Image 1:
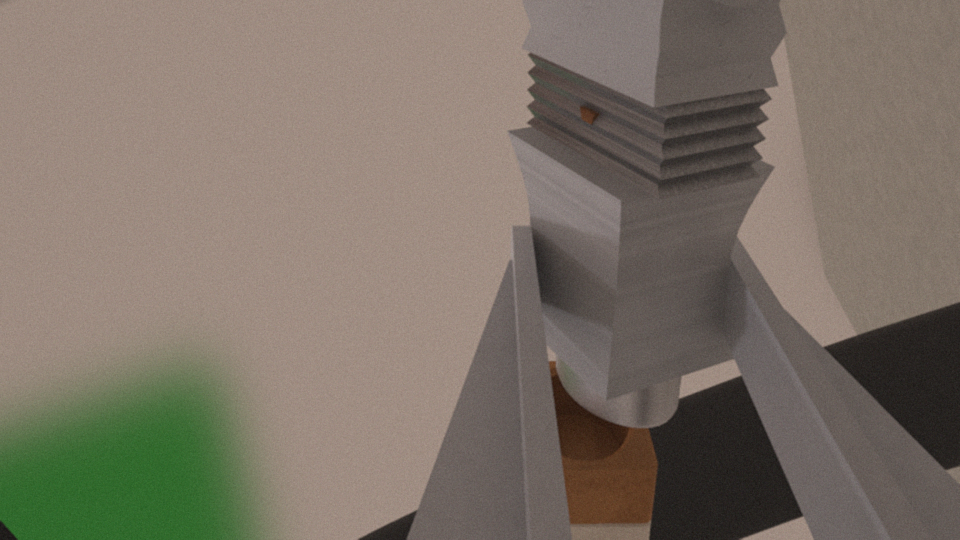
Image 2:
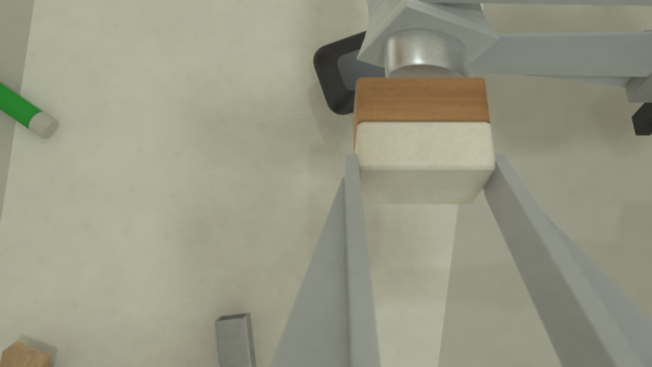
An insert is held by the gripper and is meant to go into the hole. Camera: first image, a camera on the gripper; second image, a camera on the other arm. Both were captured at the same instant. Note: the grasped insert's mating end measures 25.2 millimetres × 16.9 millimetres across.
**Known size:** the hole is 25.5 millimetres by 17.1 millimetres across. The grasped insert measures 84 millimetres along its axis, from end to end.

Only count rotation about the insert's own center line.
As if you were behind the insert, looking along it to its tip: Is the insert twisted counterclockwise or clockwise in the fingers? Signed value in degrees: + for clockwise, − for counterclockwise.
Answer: -27
